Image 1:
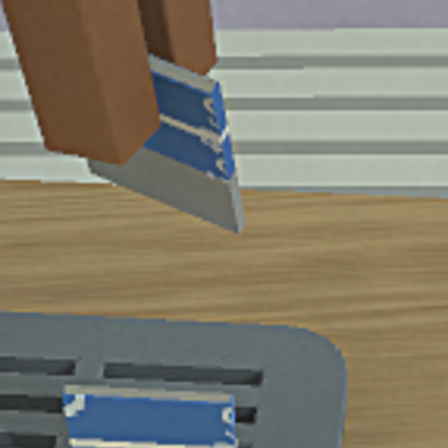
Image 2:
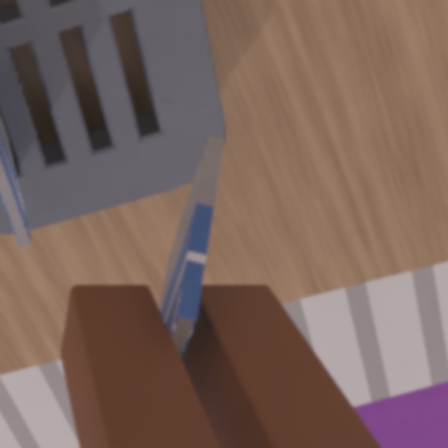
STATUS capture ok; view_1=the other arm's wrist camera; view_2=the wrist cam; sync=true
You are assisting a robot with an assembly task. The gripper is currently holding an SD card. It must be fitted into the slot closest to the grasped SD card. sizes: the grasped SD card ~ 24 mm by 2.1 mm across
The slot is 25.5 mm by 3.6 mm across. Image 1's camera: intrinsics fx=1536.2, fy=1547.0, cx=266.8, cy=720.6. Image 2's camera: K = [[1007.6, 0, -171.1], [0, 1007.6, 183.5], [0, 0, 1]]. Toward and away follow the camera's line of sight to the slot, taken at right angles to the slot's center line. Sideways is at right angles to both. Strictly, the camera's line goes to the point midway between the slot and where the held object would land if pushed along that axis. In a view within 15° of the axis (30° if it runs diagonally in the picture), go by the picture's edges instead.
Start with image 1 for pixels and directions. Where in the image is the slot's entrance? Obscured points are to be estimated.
(182, 371)
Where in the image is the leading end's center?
(167, 198)
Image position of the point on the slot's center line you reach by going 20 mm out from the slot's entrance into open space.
(171, 270)
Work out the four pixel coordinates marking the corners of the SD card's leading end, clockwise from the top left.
(97, 162), (246, 222), (239, 235), (90, 174)
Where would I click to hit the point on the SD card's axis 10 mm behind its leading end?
(156, 157)
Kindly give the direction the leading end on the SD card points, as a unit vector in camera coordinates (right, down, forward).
[0.09, 0.22, 0.97]
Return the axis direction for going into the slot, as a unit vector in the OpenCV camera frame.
[0.03, 0.56, 0.83]
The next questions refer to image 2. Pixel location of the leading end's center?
(195, 200)
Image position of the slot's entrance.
(137, 77)
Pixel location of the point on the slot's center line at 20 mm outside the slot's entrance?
(168, 147)
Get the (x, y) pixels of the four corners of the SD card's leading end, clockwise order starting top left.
(208, 134), (224, 138), (183, 258), (169, 255)
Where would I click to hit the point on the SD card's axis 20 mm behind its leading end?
(177, 305)
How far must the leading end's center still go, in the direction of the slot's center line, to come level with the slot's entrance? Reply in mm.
32.4 mm
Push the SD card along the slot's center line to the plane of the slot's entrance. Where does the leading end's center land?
(140, 78)
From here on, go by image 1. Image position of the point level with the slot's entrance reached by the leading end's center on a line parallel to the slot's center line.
(184, 369)
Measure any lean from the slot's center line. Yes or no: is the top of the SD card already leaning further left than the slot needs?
yes
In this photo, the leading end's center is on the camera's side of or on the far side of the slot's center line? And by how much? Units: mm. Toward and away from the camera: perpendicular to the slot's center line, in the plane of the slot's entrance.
Far side, 0.4 mm
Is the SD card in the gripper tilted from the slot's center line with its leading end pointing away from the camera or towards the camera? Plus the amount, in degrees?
Away, 21°
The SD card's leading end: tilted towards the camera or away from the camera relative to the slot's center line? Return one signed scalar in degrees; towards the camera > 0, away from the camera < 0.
-21
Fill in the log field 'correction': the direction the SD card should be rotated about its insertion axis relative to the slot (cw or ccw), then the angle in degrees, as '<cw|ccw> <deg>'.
ccw 22
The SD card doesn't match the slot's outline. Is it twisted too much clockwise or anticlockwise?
clockwise
